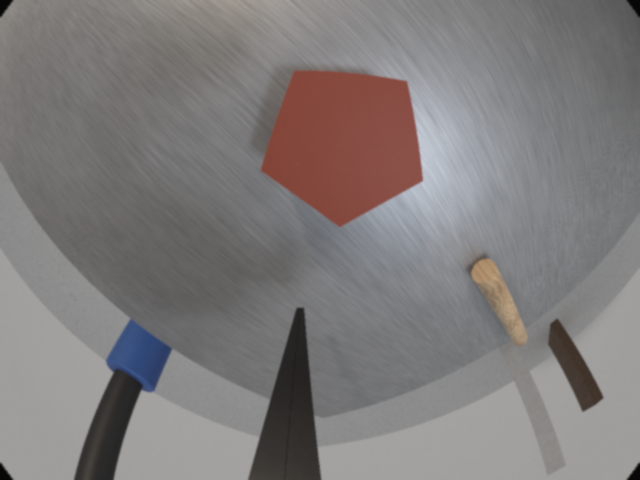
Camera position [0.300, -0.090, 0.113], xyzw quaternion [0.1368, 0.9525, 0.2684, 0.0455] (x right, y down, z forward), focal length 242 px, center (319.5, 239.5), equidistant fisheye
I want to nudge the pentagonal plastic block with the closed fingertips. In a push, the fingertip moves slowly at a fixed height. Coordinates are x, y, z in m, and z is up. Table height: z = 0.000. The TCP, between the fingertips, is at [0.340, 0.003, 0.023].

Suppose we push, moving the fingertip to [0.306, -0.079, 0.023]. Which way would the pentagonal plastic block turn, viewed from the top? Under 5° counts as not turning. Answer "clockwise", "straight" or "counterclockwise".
clockwise
